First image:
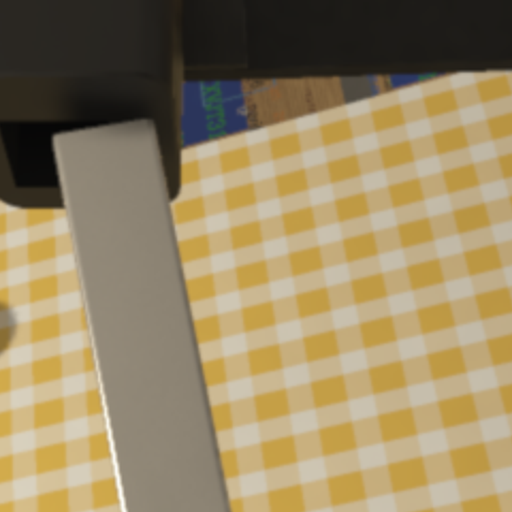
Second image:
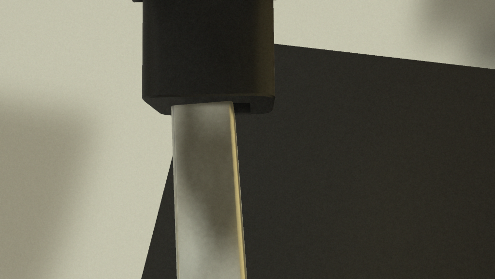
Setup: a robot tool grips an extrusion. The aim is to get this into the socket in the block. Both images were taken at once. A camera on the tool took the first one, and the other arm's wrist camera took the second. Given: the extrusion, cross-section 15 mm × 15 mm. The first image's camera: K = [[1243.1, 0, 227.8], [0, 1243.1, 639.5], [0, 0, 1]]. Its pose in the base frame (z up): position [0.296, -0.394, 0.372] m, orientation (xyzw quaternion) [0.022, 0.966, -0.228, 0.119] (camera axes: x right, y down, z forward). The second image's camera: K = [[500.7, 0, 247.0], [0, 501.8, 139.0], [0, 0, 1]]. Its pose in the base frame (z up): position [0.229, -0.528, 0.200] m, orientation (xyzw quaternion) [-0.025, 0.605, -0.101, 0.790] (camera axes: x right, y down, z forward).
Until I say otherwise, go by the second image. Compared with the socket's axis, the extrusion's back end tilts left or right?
Right
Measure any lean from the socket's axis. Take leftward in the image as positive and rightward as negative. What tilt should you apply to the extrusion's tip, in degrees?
-2.7°
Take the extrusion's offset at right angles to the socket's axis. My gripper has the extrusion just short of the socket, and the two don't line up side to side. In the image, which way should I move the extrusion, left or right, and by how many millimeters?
Right, 3.9 mm
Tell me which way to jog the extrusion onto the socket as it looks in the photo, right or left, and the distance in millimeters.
Right, 3.9 millimeters
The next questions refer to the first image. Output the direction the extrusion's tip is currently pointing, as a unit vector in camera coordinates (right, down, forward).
[-0.19, -0.96, 0.19]
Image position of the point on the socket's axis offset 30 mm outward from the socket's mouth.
(52, 331)
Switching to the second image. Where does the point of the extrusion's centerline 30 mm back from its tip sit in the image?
(211, 232)
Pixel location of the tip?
(204, 113)
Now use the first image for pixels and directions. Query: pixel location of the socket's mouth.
(59, 155)
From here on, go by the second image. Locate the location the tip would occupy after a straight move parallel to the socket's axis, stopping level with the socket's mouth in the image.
(204, 103)
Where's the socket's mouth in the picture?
(219, 108)
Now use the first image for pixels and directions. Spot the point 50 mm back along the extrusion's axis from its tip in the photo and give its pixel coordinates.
(166, 466)
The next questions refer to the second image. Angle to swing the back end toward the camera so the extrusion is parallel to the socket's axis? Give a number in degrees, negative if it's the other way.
-11.2
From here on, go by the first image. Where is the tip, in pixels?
(107, 156)
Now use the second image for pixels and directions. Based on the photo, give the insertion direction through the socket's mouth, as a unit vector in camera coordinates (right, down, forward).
[-0.01, -1.00, 0.10]
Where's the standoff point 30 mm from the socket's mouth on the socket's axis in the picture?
(220, 220)
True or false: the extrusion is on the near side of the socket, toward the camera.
True
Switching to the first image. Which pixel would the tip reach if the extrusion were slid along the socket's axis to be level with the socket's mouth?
(108, 141)
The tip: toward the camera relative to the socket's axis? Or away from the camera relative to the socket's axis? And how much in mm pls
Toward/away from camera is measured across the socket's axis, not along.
Toward, 4.3 mm
